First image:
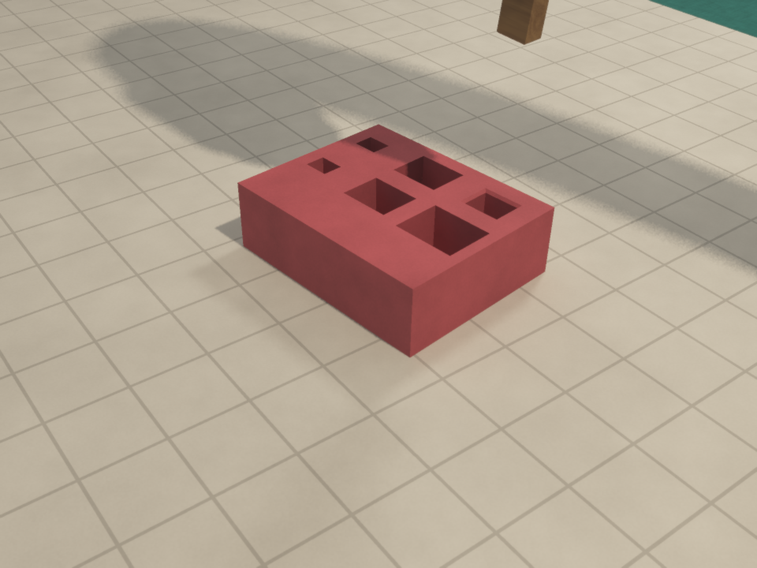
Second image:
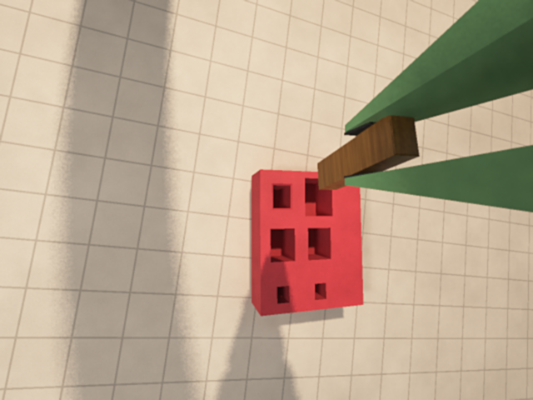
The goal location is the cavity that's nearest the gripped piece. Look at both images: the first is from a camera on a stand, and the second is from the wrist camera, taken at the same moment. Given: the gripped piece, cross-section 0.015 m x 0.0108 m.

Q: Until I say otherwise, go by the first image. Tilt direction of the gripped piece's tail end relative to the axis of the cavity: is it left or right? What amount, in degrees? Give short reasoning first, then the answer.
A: Tip at [518, 36]
10 mm back along its center line: [523, 12]
If it were straight, that would be at [520, 12]
The difference has a component of 2.1 px right
At about 2.48 px/mm, that's 2.1 / 2.48 = 0.8 mm
Its tail end leans asin(0.8 / 10) = 5° that way, so its tip points left
So: Right, 5°

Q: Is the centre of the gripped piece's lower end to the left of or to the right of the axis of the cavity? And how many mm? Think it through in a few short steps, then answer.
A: Tip at [518, 36], cavity at [490, 203]
Gap along the axis ≈ 82.4 mm
Pushed straight in, it lands at [500, 207]
Its miss has a component of 9.4 px right
Scale that way ≈ 2.14 px/mm
Offset = 9.4 / 2.14 = 4.4 mm
So: Right, 4.4 mm

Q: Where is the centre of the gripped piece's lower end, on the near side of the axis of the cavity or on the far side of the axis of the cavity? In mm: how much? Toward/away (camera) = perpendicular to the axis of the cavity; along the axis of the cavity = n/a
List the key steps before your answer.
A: The first image: tip at [518, 36], cavity at [490, 203]
The second image: tip at [326, 176], cavity at [282, 196]
Let g be the gap along the axis, d the offset away from the first image's camera, and s the offset to the right in the first image
s ≈ 4.4 mm
In the first image it looks 69.6 mm out along the axis: 0.86 g + 0.51 d = 69.6
In the second image it looks 26.5 mm out along the axis: 0.31 g - 0.87 d - 0.38 s = 26.5
Solving: g = 82.7 mm, d = -2.9 mm
So: Near side, 2.9 mm
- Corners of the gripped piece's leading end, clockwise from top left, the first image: [498, 32], [512, 27], [538, 39], [524, 45]
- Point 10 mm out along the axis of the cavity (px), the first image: [492, 184]
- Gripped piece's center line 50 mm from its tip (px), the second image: [384, 145]
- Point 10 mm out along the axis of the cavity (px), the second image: [286, 195]
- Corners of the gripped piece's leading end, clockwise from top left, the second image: [317, 164], [333, 165], [335, 189], [319, 188]
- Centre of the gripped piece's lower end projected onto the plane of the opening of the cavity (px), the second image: [281, 190]

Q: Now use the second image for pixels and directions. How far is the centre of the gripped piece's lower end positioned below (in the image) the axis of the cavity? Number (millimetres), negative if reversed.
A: -5.0

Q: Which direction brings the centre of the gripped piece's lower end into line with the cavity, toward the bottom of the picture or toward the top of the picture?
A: Down
